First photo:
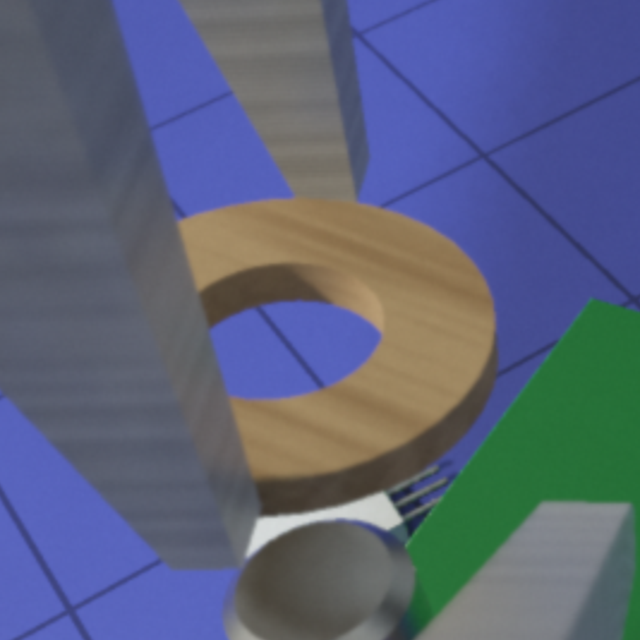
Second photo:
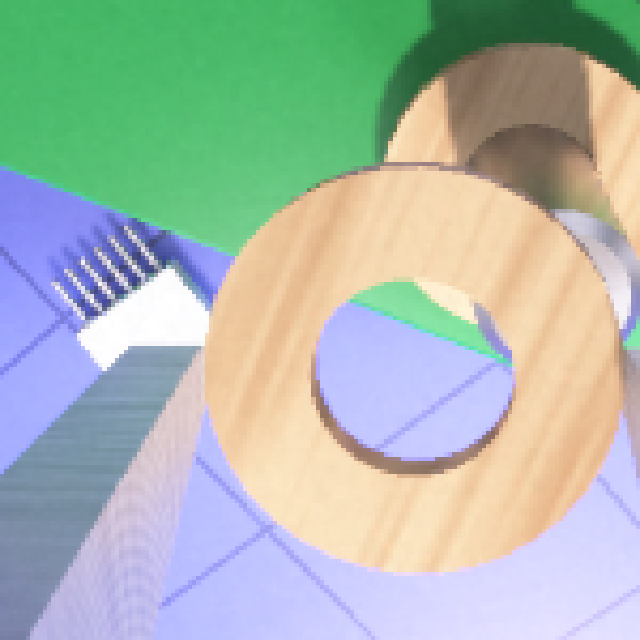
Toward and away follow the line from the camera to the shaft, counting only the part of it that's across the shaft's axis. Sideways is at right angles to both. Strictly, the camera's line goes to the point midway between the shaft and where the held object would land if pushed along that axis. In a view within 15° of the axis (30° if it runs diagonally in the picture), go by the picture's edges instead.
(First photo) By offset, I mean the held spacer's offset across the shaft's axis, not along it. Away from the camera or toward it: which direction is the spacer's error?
Away from the camera.
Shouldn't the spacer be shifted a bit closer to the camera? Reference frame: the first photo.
Yes
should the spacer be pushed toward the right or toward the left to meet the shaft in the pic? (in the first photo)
toward the left
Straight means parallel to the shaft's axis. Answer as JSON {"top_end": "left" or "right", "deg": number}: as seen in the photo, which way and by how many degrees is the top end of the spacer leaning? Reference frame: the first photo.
{"top_end": "right", "deg": 8}
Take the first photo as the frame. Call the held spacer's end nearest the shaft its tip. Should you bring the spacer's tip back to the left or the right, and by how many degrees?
The right, 8°
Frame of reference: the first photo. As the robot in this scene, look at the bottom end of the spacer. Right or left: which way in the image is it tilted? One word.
left
